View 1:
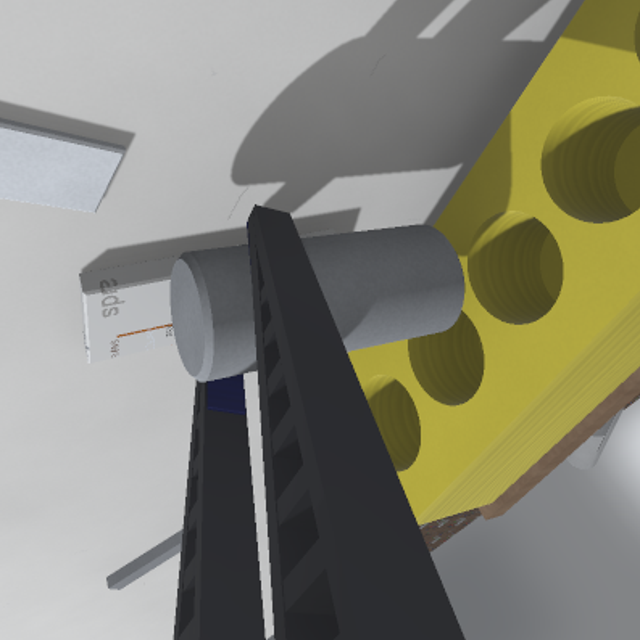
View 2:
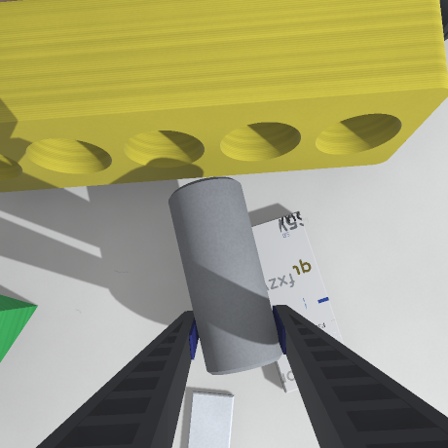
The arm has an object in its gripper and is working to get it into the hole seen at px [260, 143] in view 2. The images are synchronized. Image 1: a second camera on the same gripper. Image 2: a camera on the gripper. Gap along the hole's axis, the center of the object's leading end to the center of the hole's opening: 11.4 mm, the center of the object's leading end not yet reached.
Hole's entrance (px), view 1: (443, 352)
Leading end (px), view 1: (431, 277)
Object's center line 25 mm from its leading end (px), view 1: (339, 291)
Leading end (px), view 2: (204, 191)
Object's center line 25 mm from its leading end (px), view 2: (221, 262)
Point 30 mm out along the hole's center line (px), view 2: (266, 236)
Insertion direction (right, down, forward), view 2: [-0.06, -0.99, 0.08]
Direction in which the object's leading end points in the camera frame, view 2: [-0.23, -0.97, 0.08]
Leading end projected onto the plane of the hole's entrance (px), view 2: (202, 159)
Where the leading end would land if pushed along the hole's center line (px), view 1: (464, 276)

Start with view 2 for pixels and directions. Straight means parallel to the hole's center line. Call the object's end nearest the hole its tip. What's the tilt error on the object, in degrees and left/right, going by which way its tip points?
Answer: 10° left

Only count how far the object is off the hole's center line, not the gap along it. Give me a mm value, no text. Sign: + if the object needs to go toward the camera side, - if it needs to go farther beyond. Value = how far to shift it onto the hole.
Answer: 8

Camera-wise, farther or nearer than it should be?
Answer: Farther

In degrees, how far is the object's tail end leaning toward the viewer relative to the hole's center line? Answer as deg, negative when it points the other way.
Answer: 0

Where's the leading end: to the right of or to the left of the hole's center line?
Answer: Left

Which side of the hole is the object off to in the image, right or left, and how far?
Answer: Left, 19 mm

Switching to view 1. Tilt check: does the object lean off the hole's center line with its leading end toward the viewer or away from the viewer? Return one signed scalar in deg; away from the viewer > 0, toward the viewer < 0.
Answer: -8

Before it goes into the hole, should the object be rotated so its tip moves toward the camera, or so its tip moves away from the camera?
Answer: It should be rotated so its tip moves away from the camera.
